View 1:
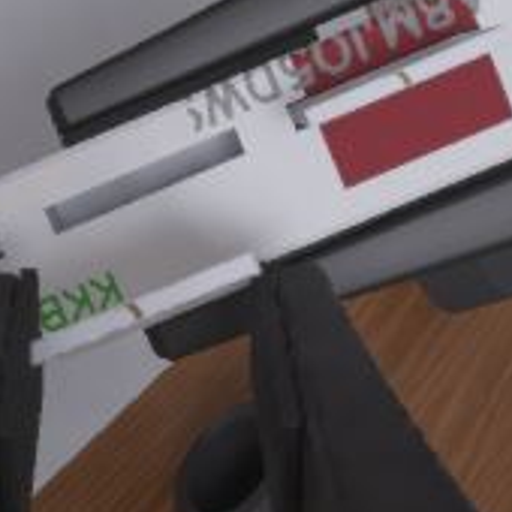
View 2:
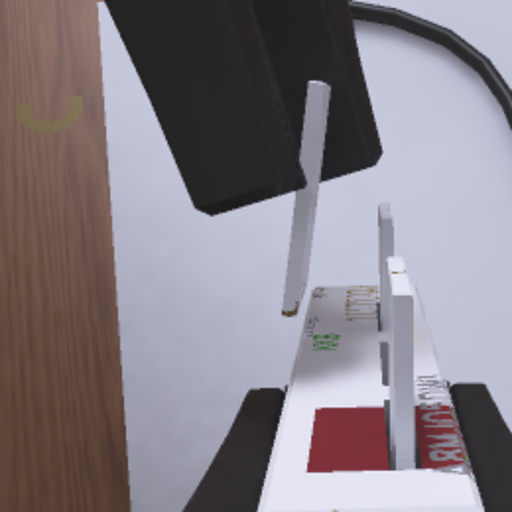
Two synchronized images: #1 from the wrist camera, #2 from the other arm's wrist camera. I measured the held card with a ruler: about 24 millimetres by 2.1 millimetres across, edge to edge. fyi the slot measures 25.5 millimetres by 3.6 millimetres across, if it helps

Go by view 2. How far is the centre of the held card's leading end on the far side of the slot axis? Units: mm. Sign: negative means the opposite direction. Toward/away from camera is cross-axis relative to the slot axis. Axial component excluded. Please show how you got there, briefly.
Leading end at (295, 300), slot at (392, 361)
Gap along the axis ≈ 9.2 mm
Pushed straight in, it lands at (297, 359)
Its miss has a component of 5.0 px away from the camera
Scale that way ≈ 1.7 px/mm
Offset = 5.0 / 1.7 = 2.9 mm
So: 2.9
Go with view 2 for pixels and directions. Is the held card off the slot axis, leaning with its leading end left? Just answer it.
yes
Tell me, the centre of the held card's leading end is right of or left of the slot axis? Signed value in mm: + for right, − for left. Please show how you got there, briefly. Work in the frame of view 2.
Leading end at (295, 300), slot at (392, 361)
Gap along the axis ≈ 9.2 mm
Pushed straight in, it lands at (297, 359)
Its miss has a component of 94.9 px left
Scale that way ≈ 6.59 px/mm
Offset = 94.9 / 6.59 = 14.4 mm
So: -14.4
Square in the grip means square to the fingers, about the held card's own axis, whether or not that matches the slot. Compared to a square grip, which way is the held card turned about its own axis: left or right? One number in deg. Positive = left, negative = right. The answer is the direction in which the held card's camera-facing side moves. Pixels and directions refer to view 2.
-21
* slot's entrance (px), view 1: (144, 181)
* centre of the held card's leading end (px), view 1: (170, 307)
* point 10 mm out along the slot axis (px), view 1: (141, 186)
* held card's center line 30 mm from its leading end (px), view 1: (142, 308)
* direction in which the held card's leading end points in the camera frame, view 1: [0.07, 0.04, 1.00]
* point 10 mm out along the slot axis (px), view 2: (391, 296)
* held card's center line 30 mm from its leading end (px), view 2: (319, 97)
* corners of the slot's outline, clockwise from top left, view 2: (379, 341), (401, 341), (408, 385), (382, 385)
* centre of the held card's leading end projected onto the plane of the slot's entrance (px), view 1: (171, 297)
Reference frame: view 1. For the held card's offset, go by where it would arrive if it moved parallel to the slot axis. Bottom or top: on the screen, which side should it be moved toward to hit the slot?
top
